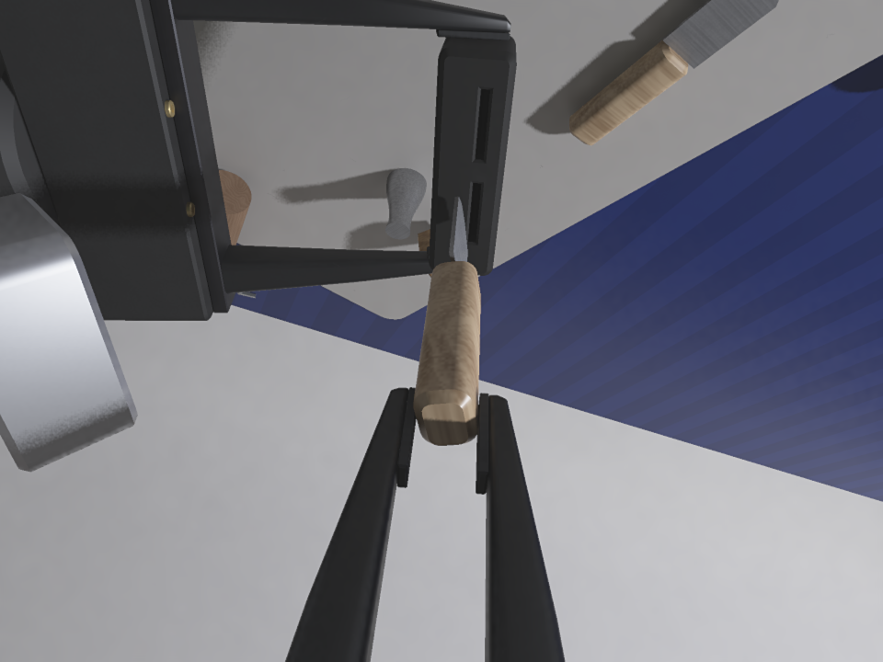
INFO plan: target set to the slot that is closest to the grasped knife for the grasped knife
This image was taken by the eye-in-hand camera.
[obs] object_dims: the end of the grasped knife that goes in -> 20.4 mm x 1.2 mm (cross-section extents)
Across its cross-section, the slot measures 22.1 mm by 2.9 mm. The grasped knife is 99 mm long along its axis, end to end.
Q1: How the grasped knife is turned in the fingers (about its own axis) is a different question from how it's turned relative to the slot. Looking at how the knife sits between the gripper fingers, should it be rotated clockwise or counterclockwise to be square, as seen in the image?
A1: Clockwise
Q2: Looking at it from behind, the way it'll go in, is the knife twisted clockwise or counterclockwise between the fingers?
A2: counterclockwise
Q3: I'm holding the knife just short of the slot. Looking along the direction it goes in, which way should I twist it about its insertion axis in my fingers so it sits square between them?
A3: Clockwise
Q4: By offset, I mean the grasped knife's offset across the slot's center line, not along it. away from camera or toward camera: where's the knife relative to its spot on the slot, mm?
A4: toward camera, 1.0 mm
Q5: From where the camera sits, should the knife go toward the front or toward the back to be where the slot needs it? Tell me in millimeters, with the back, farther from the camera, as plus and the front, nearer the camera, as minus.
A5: +1.0 mm
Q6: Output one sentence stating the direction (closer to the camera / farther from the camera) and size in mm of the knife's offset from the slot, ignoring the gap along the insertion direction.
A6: The knife is 1.0 mm closer to the camera.
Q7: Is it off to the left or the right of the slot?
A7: left
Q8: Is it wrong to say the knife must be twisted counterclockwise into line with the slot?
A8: Yes
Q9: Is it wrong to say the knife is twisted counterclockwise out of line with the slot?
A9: No
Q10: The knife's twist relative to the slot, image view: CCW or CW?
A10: CCW
